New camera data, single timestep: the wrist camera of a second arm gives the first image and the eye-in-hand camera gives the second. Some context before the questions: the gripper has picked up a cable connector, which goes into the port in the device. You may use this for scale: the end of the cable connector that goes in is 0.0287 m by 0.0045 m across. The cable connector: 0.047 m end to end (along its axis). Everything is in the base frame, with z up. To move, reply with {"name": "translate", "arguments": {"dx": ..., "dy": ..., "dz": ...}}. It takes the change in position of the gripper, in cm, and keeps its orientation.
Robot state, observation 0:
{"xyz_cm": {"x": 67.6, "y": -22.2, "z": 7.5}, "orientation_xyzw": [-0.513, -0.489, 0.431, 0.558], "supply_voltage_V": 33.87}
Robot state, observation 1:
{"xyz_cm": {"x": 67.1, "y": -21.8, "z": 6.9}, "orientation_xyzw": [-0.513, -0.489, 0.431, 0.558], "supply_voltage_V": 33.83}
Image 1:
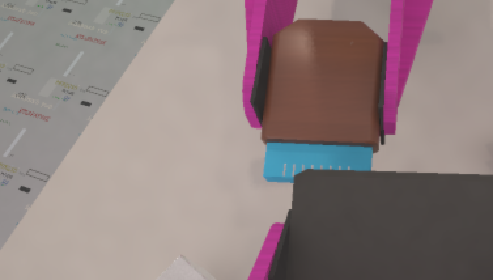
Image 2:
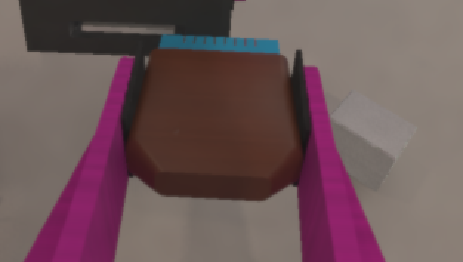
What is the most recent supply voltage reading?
33.83 V
